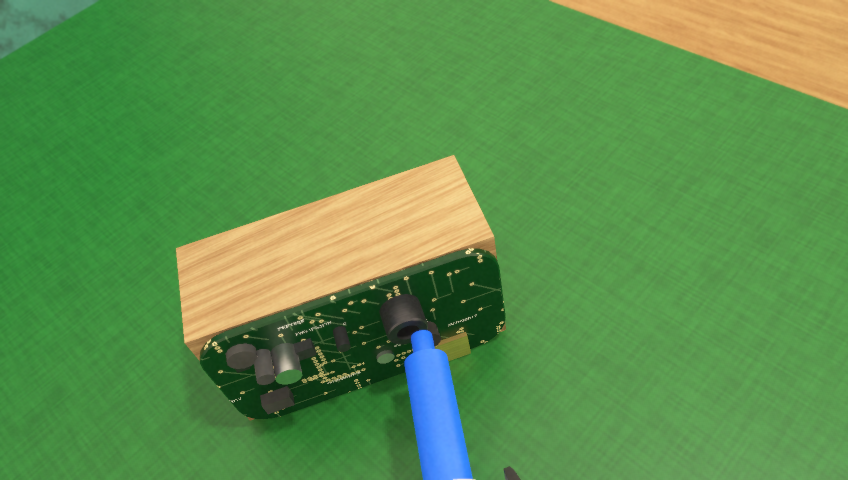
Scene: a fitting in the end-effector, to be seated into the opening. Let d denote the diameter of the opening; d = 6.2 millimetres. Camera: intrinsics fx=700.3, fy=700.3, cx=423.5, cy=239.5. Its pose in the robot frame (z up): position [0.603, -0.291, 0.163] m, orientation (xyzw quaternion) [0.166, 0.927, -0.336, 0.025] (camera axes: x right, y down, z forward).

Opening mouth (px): (408, 332)
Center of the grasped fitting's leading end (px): (421, 335)
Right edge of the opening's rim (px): (419, 328)
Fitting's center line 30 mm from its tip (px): (441, 443)
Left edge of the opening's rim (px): (397, 336)
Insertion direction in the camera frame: [-0.29, -0.72, 0.63]
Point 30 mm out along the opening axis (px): (443, 433)
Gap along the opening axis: 2.3 mm
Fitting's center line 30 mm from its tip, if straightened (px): (457, 438)
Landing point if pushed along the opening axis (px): (418, 328)
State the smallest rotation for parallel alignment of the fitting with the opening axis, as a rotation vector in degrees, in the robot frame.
[0, 0, 8]
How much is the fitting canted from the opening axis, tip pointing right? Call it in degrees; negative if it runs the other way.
+7.9
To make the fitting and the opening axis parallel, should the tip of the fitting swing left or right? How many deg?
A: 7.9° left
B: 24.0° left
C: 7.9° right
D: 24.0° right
A
